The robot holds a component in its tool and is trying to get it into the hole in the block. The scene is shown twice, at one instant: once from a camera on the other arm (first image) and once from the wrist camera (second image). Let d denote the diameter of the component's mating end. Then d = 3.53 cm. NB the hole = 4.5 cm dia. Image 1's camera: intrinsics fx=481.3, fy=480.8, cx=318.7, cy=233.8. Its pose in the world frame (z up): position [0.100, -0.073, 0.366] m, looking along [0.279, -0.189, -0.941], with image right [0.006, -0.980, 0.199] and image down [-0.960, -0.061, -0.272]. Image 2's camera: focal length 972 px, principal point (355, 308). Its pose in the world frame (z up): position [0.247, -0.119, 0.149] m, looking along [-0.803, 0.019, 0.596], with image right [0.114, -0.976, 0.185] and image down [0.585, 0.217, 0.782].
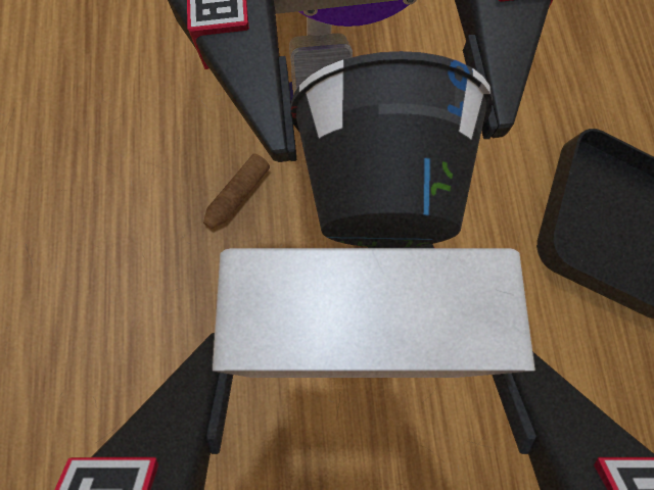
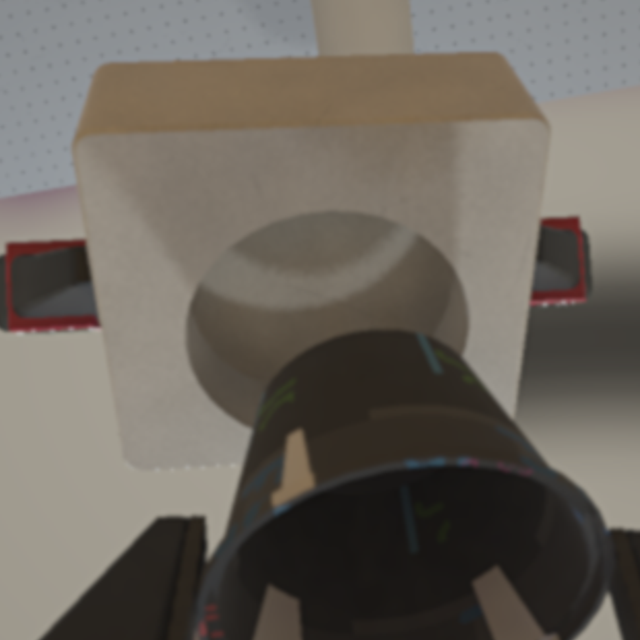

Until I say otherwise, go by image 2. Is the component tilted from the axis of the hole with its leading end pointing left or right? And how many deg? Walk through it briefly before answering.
Leading end at (369, 417)
30 mm back along its center line: (403, 576)
If it were straight, that would be at (397, 567)
The difference has a component of 4.4 px right
At about 7.64 px/mm, that's 4.4 / 7.64 = 0.6 mm
Its tail end leans asin(0.6 / 30) = 1° that way, so its leading end points left
=> Left, 1 degree
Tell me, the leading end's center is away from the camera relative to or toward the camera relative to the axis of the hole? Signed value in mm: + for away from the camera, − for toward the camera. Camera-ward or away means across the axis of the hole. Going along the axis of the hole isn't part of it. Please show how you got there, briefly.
Image 2: leading end at (369, 417), hole at (329, 336)
Image 1: leading end at (389, 232), hole at (366, 275)
Let g be the gap along the axis, d the offset away from image 2's camera, and s the offset to the right in image 2
s ≈ 4.2 mm
In image 2 it looks 13.3 mm out along the axis: 0.59 g + 0.81 d - 0.02 s = 13.3
In image 1 it looks 10.9 mm out along the axis: 0.97 g + 0.22 d - 0.05 s = 10.9
Solving: g = 9.2 mm, d = 9.8 mm
=> 9.8
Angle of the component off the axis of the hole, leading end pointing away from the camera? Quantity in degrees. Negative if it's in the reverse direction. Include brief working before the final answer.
If it were straight, the component would be seen about 41° from end-on
It's seen about 45° from end-on
Its tail end leans 45 - 41 = 4° away from the camera, so its leading end points toward the camera
=> -4
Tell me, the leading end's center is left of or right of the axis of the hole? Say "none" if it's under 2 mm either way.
Right
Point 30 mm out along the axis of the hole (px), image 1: (362, 174)
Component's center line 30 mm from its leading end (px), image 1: (388, 126)
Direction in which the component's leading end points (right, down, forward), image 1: [-0.03, 0.97, -0.25]
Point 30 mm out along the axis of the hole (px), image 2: (348, 469)
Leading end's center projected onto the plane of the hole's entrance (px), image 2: (363, 380)
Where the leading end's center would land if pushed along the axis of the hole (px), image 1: (391, 267)
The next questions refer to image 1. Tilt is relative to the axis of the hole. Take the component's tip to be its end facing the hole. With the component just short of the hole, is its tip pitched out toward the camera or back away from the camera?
Back away from the camera
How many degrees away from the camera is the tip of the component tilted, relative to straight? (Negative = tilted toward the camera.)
3°
